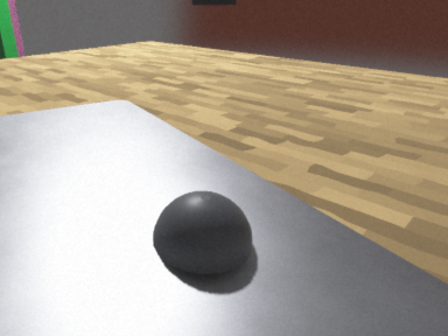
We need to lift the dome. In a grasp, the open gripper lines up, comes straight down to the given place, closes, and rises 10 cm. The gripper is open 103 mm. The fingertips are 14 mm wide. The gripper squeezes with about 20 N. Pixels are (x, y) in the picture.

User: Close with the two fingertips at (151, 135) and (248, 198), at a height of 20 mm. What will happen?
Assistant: The fingers miss it, and close on air.
